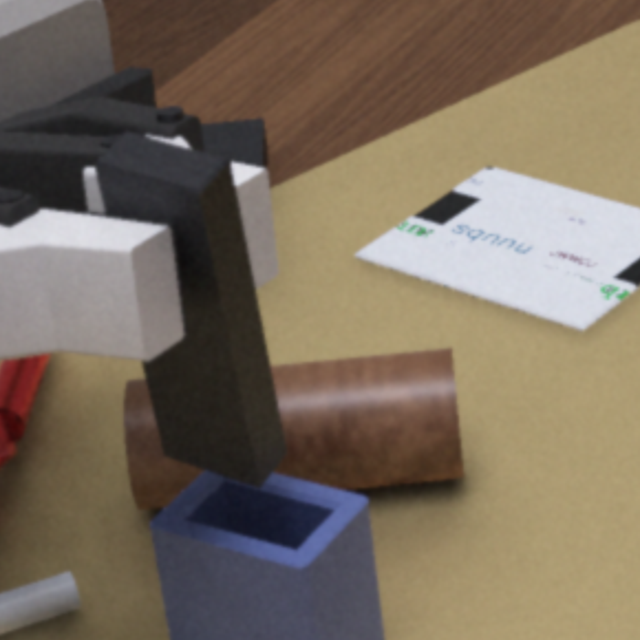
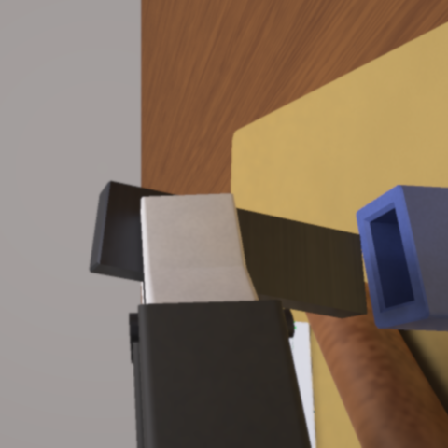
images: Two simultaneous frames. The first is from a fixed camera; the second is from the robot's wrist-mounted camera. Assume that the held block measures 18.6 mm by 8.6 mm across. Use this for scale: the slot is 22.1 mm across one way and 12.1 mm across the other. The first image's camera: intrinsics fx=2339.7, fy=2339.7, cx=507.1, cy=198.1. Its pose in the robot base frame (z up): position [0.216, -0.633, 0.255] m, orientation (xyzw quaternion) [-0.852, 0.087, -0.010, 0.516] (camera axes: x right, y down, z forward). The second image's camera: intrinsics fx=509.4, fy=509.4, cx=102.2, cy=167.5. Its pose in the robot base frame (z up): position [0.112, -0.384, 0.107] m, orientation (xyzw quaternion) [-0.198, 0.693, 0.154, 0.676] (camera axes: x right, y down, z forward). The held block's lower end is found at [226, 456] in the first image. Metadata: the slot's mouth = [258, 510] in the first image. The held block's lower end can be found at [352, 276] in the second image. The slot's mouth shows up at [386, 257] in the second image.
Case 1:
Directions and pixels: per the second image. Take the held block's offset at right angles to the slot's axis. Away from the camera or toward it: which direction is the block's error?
Toward the camera.
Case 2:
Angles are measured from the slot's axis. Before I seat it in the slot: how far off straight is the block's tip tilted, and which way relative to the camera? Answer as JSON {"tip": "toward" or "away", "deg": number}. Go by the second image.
{"tip": "away", "deg": 9}
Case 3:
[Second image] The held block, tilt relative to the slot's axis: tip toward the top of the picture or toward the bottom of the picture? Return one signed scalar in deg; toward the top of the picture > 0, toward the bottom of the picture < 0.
-8
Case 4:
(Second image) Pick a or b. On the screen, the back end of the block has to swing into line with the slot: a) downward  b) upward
a
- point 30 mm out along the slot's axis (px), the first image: [235, 356]
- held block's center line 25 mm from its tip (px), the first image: [202, 346]
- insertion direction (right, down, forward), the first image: [0.07, 0.88, 0.47]
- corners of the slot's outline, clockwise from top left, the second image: [365, 222], [392, 206], [411, 299], [381, 308]
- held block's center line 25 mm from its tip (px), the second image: [257, 257]
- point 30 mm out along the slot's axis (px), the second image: [265, 251]
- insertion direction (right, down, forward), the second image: [1.00, 0.05, 0.04]
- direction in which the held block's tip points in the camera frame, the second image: [0.96, 0.21, 0.17]
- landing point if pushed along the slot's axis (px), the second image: [391, 278]
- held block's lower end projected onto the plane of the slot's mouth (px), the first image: [233, 503]
